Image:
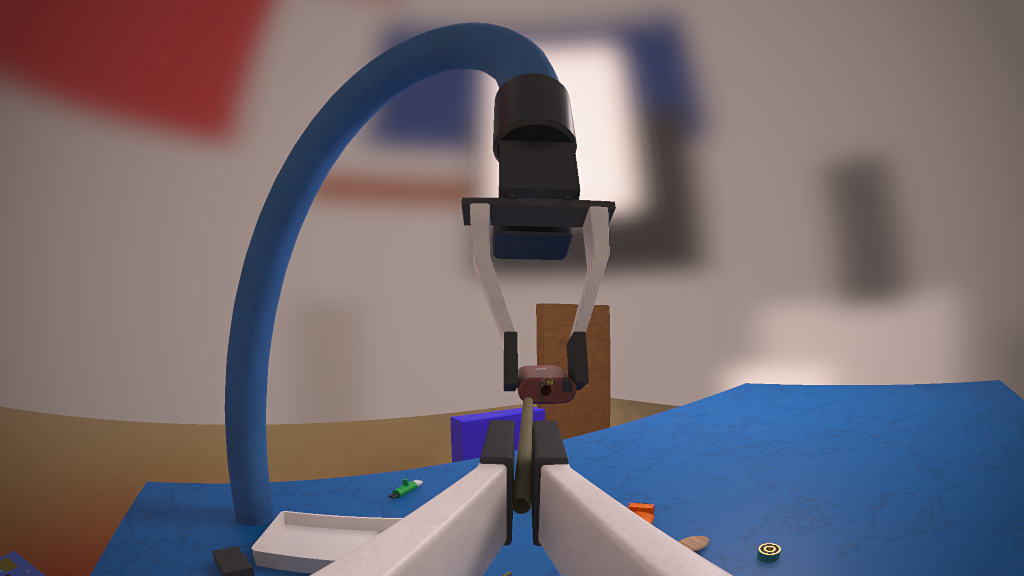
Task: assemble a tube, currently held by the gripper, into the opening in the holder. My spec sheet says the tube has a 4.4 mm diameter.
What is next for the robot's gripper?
Tilt the tube's tail end 5.1 deg to the right, pivoting on its tip. Shift the tube 10.4 mm to the right. Then slide it straight in.
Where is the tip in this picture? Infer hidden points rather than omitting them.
(528, 402)
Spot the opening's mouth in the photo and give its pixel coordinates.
(546, 390)
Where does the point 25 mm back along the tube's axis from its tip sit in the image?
(527, 418)
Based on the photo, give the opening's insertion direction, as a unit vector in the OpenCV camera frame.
[-0.03, 0.02, 1.00]
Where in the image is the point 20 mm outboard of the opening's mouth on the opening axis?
(551, 400)
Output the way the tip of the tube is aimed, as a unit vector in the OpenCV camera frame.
[0.05, 0.03, 1.00]
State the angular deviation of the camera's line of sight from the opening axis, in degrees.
14.8
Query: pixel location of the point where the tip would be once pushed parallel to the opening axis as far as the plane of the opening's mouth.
(525, 391)
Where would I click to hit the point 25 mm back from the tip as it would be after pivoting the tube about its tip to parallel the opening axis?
(532, 418)
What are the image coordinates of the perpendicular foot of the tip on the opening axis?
(551, 401)
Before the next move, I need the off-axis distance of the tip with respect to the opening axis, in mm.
10.4
